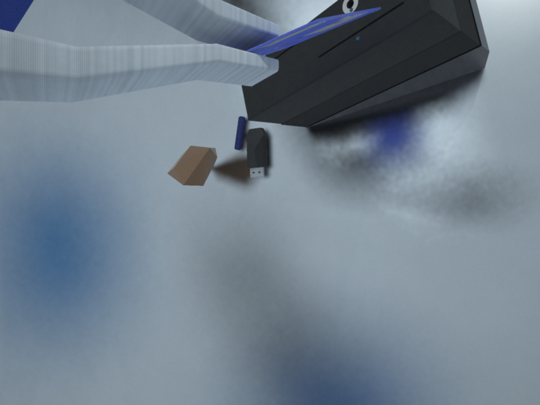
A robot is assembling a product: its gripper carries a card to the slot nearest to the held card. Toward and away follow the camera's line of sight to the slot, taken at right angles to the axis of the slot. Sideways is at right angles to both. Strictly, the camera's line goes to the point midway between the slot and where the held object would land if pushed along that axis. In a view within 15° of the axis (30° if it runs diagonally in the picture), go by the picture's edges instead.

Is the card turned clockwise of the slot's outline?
Yes.
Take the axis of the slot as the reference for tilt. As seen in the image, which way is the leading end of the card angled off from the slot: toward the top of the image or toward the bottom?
top
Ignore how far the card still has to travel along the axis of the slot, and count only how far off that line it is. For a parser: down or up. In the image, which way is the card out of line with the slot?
down
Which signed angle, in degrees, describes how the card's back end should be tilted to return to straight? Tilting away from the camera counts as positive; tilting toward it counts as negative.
+25°
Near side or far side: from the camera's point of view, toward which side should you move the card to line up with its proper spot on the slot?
Near side
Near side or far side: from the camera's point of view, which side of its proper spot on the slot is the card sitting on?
Far side
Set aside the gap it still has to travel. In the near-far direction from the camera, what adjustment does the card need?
Move it nearer the camera.
